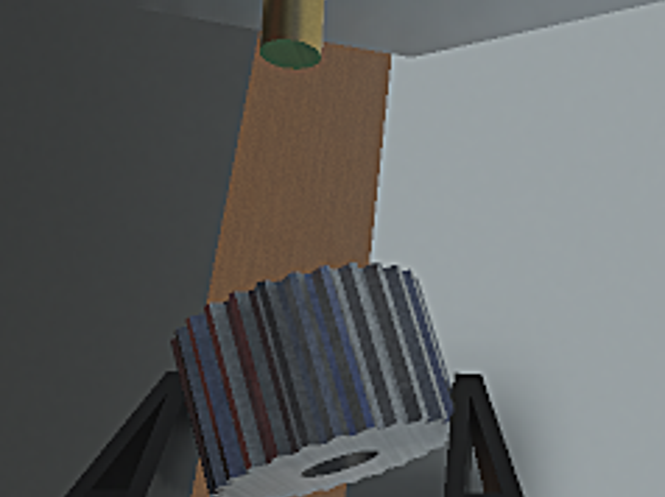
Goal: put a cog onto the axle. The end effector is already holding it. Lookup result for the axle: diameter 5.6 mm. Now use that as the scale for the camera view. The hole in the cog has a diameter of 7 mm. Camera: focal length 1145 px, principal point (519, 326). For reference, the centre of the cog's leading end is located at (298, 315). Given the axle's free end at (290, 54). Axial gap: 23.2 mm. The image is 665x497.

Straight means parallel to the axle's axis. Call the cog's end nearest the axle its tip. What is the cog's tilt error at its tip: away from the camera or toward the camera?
The tip is off by 4° away from the camera.
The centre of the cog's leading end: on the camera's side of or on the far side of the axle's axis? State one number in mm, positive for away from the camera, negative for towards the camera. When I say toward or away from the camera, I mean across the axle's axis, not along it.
5.0
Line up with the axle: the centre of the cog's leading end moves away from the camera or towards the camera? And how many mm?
Towards, 5.0 mm
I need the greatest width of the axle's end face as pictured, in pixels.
62 px
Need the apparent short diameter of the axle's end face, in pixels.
29 px
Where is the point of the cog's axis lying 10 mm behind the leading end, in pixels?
(327, 419)
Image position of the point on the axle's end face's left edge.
(259, 51)
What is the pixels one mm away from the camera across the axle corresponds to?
5.2
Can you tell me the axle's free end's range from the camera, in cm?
10.9 cm
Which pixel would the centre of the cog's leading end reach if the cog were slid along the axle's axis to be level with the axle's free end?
(312, 82)
